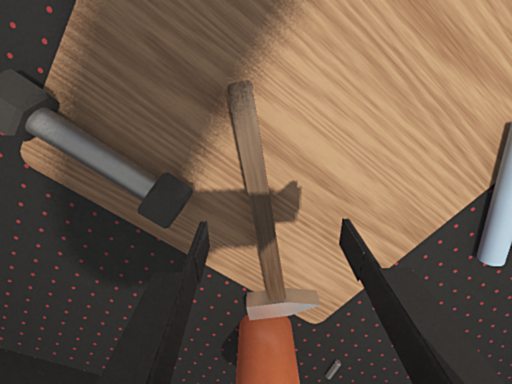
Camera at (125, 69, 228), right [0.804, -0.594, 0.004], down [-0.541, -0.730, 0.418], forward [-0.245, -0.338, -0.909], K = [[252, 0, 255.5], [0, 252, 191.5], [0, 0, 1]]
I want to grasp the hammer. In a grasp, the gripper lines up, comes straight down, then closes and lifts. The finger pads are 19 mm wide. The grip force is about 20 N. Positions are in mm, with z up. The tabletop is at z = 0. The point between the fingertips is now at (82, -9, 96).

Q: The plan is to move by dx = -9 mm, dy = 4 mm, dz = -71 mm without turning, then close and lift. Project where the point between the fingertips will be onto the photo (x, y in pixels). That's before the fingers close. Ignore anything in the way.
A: (257, 189)

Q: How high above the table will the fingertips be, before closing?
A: 24 mm

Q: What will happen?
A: The fingers miss it, and close on air.
